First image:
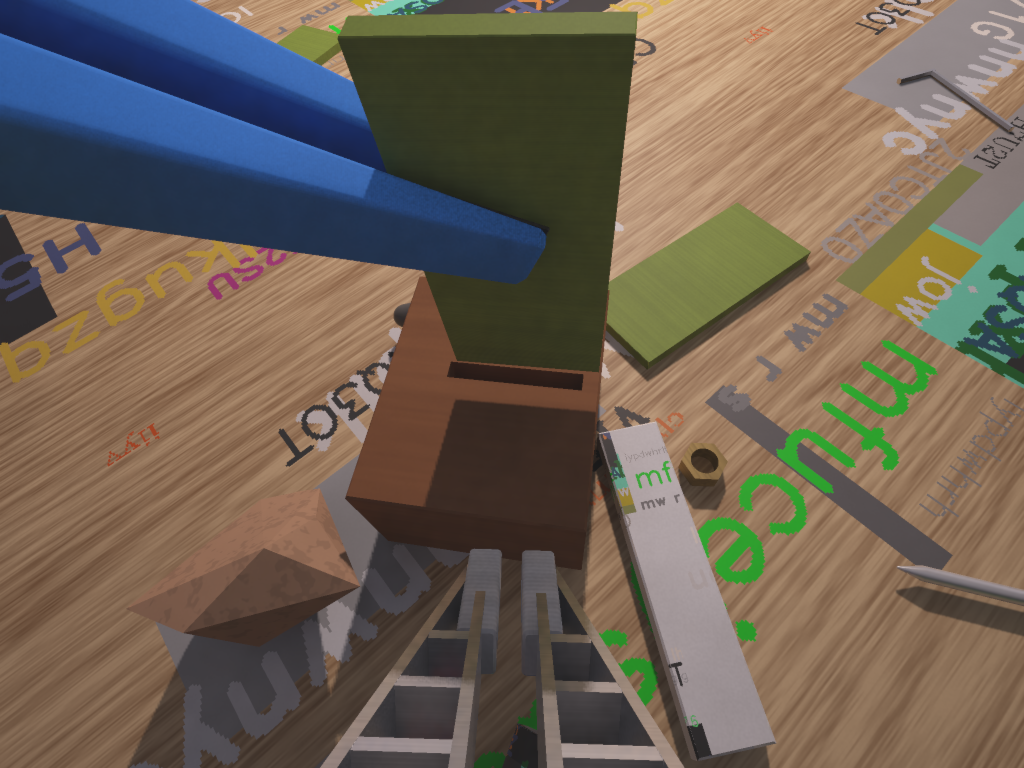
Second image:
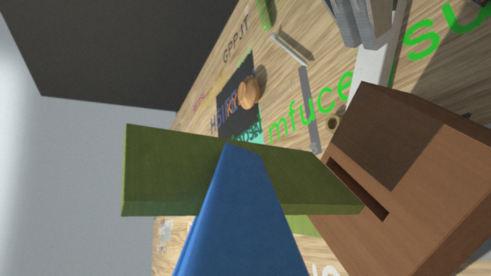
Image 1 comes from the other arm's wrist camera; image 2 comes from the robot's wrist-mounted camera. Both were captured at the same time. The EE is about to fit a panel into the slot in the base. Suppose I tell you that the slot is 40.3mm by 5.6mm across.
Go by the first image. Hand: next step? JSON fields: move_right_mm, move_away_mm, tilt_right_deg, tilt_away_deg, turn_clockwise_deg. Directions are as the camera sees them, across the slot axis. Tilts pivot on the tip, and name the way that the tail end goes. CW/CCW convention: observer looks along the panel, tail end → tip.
{"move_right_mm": -4.4, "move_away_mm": 1.0, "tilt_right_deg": 1, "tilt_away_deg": 4, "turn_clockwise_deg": 1}

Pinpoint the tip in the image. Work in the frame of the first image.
(527, 358)

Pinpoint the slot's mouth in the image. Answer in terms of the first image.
(514, 375)

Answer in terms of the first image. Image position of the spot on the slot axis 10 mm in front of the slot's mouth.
(511, 356)

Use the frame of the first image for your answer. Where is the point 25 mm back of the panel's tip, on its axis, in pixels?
(521, 307)

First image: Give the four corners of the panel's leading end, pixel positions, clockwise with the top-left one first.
(460, 345), (600, 356), (599, 372), (457, 361)

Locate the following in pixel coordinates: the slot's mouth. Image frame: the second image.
(353, 185)

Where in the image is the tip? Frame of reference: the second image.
(332, 179)

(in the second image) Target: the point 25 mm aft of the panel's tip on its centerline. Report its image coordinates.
(291, 175)

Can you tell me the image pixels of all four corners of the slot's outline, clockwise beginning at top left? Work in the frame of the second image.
(330, 155), (389, 212), (382, 222), (325, 164)

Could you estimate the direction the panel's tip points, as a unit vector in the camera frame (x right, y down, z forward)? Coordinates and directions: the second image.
[0.86, 0.14, 0.49]

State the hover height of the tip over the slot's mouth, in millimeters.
9.5 mm

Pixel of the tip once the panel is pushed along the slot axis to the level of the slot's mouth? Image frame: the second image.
(346, 179)

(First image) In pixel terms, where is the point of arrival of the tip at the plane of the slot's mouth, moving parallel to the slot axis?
(529, 376)
